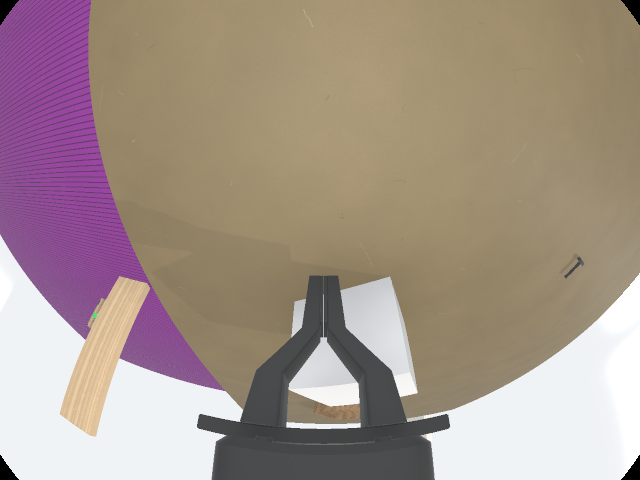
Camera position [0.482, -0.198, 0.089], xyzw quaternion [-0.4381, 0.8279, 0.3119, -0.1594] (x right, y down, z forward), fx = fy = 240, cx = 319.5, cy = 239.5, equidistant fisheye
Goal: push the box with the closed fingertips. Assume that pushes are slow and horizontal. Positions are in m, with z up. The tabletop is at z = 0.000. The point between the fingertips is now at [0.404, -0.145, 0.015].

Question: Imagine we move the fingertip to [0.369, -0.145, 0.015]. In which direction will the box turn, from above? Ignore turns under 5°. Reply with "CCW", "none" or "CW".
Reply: CW
